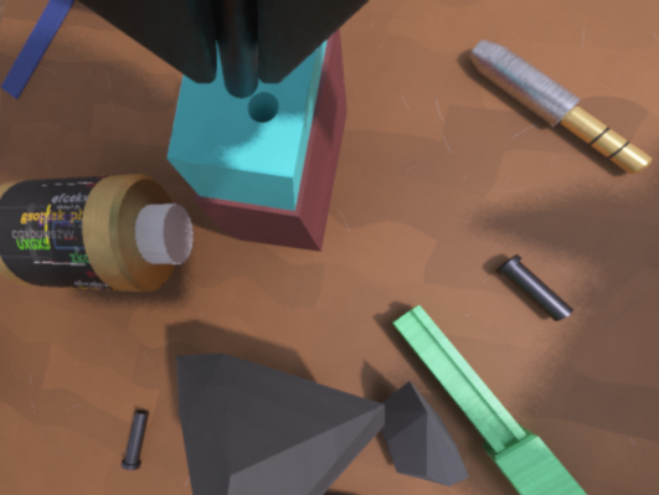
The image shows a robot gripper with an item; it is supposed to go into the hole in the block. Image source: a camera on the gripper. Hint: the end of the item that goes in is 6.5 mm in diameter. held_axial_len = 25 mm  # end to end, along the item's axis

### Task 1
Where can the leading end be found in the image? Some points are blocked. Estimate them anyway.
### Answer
(241, 81)
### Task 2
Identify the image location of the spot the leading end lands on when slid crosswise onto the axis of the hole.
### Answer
(257, 79)
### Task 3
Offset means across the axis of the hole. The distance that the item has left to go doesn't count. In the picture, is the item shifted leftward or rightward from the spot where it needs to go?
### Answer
It's shifted leftward.
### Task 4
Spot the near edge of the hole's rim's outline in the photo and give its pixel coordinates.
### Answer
(266, 122)
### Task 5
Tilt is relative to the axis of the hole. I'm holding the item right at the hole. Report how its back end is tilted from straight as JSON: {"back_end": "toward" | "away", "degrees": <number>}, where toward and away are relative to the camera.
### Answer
{"back_end": "toward", "degrees": 3}
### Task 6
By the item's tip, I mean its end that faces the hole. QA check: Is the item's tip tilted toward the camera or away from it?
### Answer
The tip is tilted 3° away from the camera.
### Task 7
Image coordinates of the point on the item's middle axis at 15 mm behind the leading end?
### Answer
(235, 18)
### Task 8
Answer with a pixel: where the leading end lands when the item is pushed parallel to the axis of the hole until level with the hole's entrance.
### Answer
(248, 109)
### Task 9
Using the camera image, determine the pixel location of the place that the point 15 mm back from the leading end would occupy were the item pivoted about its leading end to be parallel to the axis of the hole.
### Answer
(224, 15)
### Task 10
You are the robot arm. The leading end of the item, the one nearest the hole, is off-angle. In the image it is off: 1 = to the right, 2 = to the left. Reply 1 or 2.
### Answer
2
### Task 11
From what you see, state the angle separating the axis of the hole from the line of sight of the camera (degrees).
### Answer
31°
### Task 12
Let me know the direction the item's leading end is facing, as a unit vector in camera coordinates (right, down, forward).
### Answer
[-0.01, 0.00, 1.00]
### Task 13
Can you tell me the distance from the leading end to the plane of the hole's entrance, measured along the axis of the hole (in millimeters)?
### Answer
9.4 mm
